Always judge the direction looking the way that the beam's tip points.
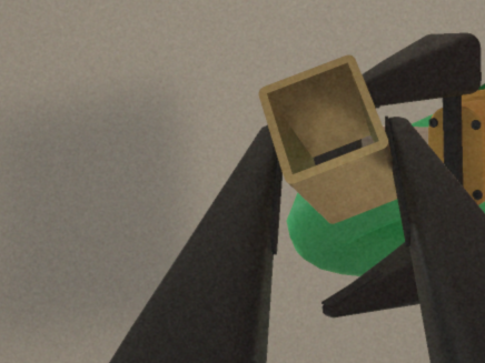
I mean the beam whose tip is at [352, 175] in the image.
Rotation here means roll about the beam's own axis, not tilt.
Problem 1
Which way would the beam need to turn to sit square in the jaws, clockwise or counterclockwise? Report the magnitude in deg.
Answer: Clockwise, 16 deg
